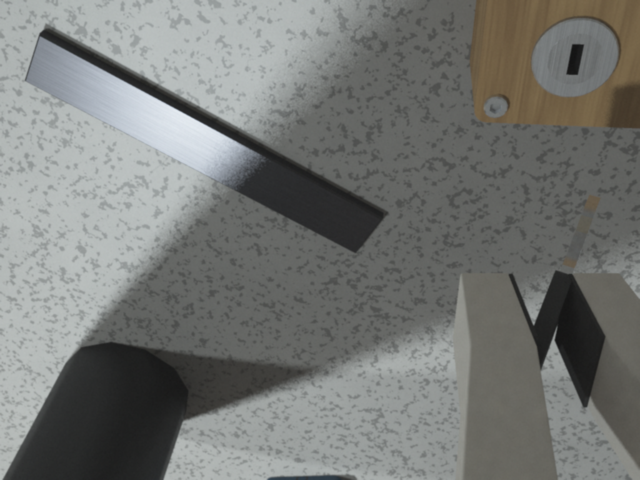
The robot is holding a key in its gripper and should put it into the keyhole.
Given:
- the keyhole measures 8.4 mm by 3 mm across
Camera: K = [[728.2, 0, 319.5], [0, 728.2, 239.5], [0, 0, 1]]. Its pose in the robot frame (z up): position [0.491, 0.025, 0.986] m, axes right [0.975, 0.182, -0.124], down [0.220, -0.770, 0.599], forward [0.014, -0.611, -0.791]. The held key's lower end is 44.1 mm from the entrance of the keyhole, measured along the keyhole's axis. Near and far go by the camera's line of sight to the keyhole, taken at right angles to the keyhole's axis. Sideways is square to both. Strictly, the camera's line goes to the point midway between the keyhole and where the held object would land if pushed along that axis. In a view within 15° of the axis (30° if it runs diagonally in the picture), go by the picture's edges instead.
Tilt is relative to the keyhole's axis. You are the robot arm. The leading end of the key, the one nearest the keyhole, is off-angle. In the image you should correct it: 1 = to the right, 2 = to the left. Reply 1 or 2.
2

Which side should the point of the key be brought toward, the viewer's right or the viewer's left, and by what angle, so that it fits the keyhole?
The viewer's left, 26°

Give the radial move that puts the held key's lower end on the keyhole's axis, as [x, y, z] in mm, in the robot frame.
[-3.1, 13.9, 0.0]

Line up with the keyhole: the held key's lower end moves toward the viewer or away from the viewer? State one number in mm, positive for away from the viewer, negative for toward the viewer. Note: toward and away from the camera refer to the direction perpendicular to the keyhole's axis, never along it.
-12.9

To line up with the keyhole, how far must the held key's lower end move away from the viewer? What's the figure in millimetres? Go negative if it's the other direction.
-12.9

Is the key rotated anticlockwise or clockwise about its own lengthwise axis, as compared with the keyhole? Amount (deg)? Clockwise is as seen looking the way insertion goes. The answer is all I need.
clockwise, 1 deg

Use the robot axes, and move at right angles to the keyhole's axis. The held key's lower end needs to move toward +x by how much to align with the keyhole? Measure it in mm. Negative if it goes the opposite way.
-3.1

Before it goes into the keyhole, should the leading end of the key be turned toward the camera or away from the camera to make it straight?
away

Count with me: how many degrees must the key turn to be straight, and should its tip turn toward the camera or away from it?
6 degrees, away from the camera.

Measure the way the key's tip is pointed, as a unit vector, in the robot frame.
[0.29, 0.34, -0.89]

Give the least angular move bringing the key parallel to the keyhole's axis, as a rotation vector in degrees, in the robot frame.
[-20, 17, 0]

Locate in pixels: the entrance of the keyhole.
(575, 59)

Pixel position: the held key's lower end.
(593, 199)

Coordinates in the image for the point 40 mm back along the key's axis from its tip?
(539, 344)

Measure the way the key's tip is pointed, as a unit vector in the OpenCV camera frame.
[0.45, -0.74, 0.50]

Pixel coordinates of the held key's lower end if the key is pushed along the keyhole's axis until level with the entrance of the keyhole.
(565, 109)

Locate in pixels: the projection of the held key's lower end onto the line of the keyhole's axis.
(606, 143)
